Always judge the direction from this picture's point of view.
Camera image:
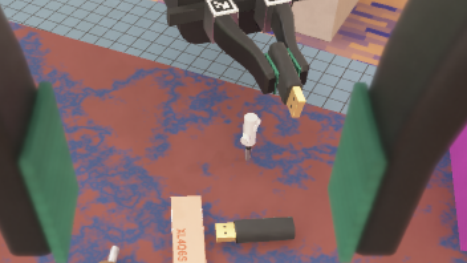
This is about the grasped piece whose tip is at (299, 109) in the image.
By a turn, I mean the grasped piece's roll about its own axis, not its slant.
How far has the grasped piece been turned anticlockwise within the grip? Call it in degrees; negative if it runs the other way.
-8.7
